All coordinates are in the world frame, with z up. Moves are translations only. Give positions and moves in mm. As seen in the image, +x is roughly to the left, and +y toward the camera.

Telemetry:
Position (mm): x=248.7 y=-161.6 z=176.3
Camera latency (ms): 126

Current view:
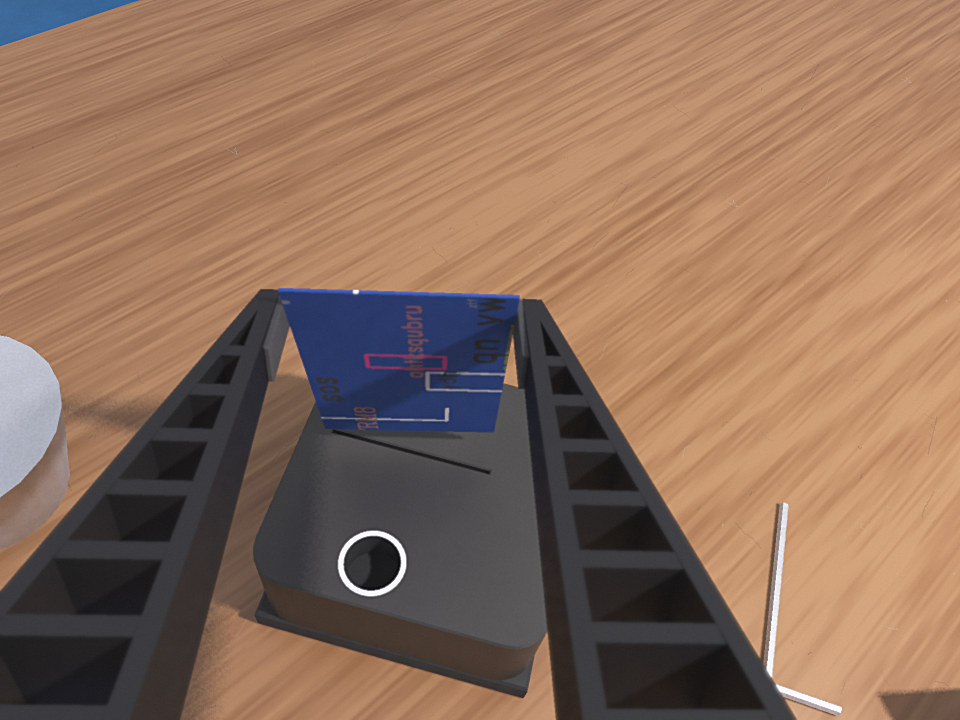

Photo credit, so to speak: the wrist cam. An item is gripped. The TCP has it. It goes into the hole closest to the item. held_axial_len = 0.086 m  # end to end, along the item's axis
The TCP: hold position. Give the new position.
x=248.7 y=-161.6 z=176.3

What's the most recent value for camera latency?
126 ms
